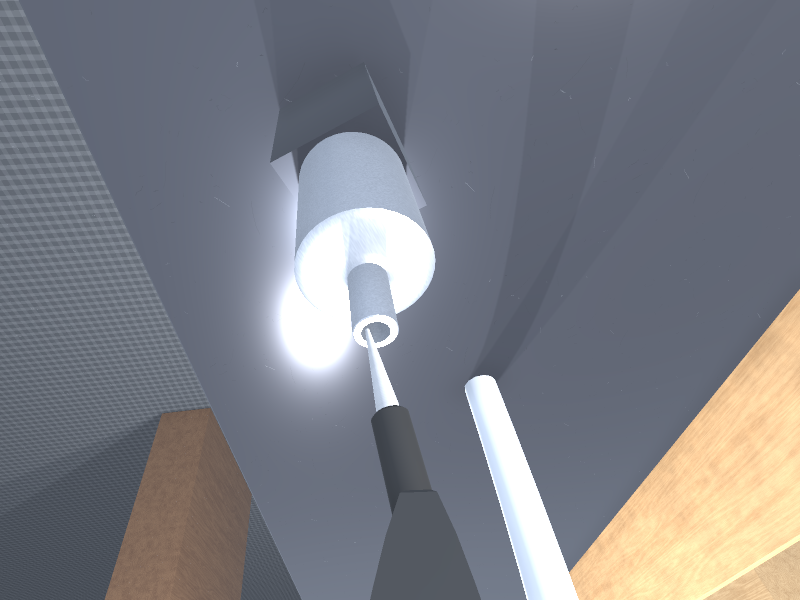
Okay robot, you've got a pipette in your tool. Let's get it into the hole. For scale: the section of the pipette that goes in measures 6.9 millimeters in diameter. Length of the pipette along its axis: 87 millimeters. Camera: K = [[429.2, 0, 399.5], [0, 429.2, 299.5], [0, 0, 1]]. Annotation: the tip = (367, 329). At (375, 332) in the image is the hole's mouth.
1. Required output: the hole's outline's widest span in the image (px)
30 px
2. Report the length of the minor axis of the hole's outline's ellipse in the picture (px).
21 px
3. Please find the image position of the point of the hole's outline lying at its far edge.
(377, 342)
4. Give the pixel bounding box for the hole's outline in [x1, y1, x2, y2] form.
[361, 321, 390, 342]
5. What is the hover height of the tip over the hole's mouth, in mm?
13.0 mm
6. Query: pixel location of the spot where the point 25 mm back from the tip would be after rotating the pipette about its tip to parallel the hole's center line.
(375, 392)
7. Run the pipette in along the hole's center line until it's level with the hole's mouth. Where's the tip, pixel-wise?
(363, 303)
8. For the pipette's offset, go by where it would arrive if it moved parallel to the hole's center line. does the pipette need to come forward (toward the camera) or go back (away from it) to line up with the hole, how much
back, 15.2 mm
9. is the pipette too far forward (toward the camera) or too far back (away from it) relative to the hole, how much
too far forward, 15.2 mm
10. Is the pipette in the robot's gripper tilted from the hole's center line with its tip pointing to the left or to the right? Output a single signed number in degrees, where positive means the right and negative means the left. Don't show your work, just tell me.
-5
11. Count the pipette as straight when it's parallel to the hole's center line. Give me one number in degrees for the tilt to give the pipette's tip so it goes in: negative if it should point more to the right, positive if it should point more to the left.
-5°
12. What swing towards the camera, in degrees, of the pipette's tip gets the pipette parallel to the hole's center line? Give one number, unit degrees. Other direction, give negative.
-5
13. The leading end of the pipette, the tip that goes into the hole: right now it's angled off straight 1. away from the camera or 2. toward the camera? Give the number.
2
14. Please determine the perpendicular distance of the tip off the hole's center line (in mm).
15.4 mm
